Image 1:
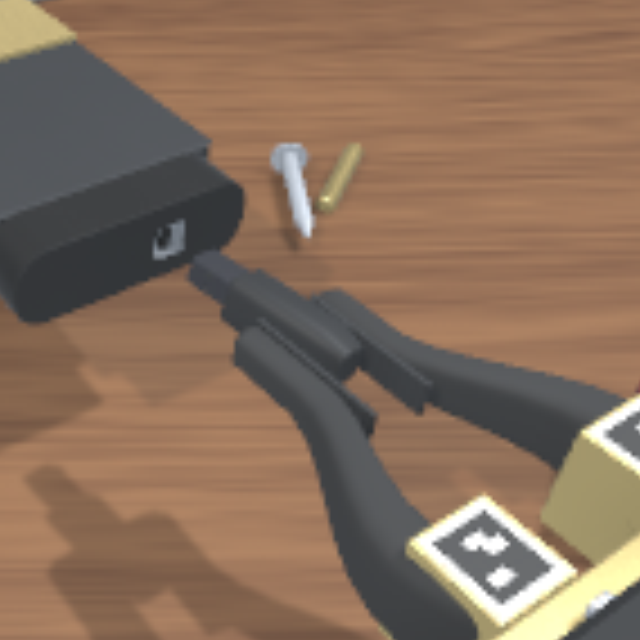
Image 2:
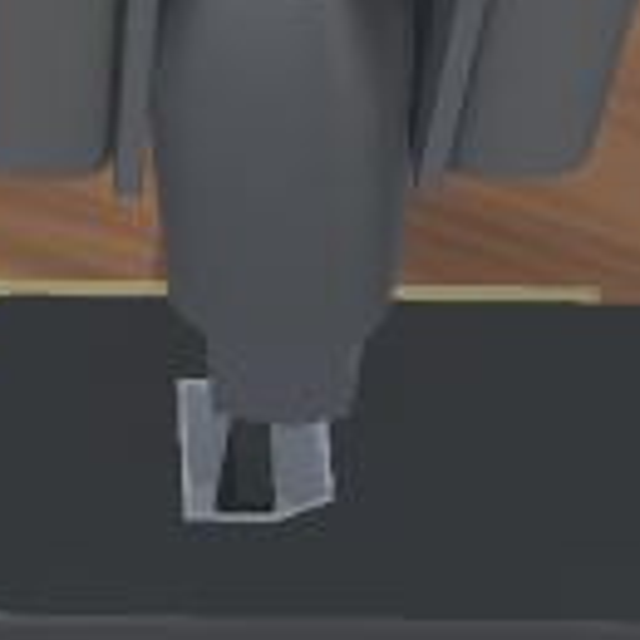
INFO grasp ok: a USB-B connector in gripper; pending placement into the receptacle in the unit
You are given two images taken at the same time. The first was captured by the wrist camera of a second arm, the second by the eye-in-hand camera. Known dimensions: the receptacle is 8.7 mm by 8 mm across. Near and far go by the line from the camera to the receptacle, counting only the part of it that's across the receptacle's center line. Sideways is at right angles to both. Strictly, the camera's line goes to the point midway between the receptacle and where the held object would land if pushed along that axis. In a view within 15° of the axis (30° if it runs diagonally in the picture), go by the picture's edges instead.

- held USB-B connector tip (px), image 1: (199, 266)
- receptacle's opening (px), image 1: (168, 240)
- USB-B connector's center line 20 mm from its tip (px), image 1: (270, 314)
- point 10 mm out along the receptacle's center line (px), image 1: (196, 265)
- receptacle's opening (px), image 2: (255, 449)
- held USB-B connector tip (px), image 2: (291, 364)
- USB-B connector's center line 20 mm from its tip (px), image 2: (285, 162)
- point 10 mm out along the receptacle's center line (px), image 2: (273, 361)
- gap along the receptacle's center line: 12 mm
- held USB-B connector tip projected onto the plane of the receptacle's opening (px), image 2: (268, 469)
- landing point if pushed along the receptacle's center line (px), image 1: (166, 237)
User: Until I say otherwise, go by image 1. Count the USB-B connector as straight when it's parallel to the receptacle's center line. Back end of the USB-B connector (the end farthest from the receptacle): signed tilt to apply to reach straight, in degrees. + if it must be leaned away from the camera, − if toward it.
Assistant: -4°
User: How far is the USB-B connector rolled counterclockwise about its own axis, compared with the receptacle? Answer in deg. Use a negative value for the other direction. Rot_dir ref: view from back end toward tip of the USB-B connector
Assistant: -14
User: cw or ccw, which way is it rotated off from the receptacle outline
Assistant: cw
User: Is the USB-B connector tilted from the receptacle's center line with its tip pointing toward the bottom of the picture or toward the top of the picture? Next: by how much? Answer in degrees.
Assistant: 7° down
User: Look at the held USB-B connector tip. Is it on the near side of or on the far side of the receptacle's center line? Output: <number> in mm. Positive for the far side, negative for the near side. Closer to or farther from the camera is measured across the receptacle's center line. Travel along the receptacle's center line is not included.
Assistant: -1
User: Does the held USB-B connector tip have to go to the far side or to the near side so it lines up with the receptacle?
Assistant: far side
